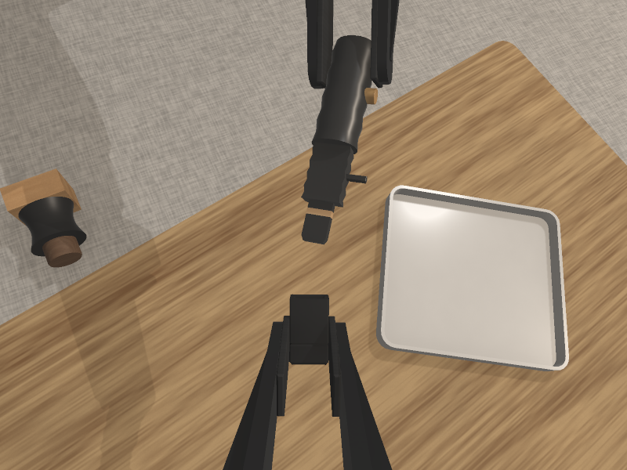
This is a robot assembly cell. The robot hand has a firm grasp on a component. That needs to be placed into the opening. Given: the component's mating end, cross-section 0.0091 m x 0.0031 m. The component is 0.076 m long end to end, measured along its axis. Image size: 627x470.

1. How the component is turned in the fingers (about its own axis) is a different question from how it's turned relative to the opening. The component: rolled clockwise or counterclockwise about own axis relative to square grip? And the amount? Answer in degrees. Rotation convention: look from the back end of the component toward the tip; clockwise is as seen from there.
counterclockwise, 1°
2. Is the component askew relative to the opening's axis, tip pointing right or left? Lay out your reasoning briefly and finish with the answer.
Tip at [313, 242]
50 mm back along its center line: [342, 110]
If it were straight, that would be at [315, 98]
The difference has a component of 28.6 px right
At about 2.8 px/mm, that's 28.6 / 2.8 = 10.2 mm
Its back end leans asin(10.2 / 50) = 12° that way, so its tip points left
=> left
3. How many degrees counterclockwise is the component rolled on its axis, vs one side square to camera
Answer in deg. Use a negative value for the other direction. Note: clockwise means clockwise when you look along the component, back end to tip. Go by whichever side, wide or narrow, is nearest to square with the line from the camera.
-18
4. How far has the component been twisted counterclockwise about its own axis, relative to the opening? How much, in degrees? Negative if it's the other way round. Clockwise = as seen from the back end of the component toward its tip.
-18
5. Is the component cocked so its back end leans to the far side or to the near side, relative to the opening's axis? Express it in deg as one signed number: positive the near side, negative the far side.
-13
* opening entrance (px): [309, 296]
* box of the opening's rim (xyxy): [294, 295, 324, 298]
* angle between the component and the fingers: 17°
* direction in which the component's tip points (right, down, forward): [-0.21, 0.97, -0.14]
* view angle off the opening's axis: 78°
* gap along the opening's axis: 19.7 mm
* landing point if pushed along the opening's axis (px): [312, 297]
